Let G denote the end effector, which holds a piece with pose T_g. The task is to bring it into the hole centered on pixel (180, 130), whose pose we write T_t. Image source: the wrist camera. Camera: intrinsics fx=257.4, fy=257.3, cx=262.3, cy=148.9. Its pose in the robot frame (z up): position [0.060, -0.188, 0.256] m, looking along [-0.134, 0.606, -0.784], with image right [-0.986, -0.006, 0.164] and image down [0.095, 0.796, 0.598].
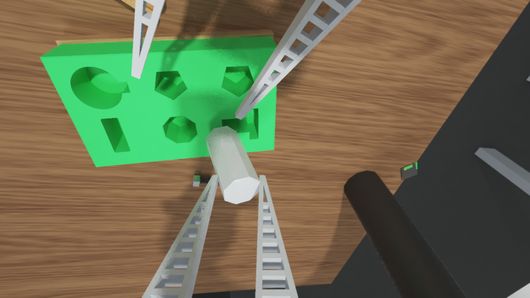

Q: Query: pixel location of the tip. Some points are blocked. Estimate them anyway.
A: (221, 138)
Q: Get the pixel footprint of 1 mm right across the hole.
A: 1.3
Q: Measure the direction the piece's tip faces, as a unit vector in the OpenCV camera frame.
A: [-0.35, -0.64, 0.68]
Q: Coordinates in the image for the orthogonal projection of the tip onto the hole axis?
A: (179, 138)
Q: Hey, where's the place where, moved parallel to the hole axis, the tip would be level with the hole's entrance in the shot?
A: (221, 131)
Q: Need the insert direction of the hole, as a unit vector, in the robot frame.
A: [0.00, 0.00, -1.00]
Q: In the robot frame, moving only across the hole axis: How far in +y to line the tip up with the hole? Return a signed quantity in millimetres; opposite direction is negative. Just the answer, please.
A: -4
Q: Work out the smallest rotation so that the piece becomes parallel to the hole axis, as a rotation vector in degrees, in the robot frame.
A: [6, 11, 0]
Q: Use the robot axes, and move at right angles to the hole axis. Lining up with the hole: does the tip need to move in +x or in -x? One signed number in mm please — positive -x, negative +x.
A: -31
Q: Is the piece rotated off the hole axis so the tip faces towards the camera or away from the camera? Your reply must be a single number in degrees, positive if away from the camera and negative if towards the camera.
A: -4
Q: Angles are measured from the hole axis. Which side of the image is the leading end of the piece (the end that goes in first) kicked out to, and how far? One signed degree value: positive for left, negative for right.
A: 12°
